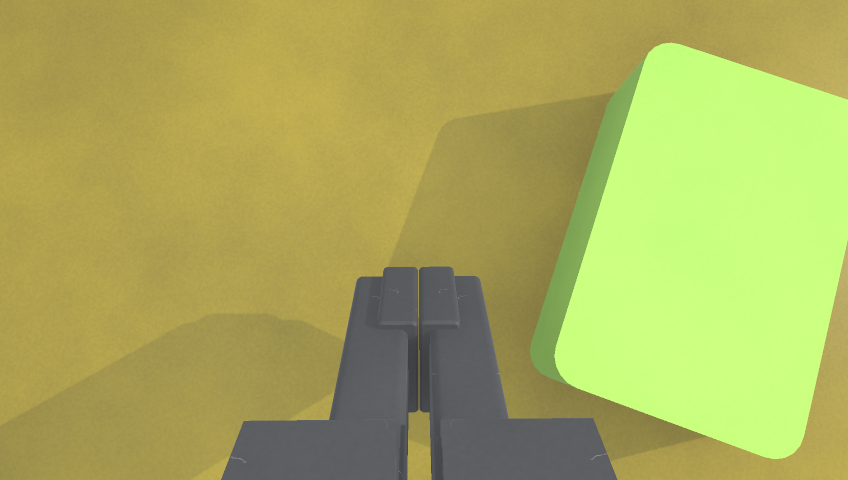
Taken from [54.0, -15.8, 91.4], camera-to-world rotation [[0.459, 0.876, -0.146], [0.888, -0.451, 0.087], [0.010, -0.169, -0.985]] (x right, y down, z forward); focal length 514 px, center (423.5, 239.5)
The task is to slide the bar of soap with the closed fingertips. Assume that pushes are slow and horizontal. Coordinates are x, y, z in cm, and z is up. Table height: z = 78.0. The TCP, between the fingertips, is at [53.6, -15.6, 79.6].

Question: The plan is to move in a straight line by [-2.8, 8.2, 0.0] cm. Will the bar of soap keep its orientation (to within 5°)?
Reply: No
